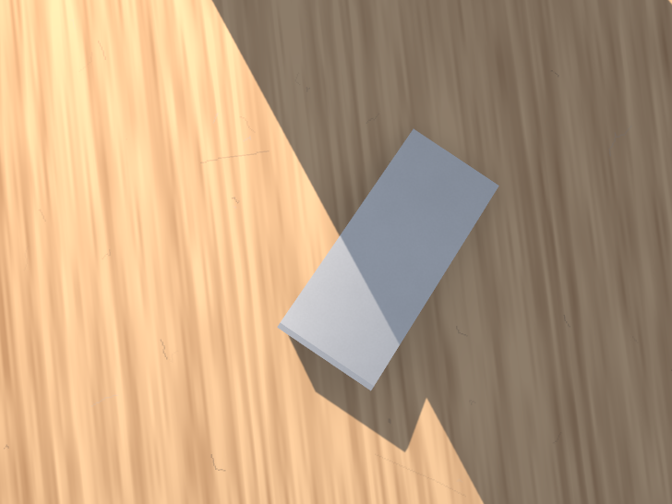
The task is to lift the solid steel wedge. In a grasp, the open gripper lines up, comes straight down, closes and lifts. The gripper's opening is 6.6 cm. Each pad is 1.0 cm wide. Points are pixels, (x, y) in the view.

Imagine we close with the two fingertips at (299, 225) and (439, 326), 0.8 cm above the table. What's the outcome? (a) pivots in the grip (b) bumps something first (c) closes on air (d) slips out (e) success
e
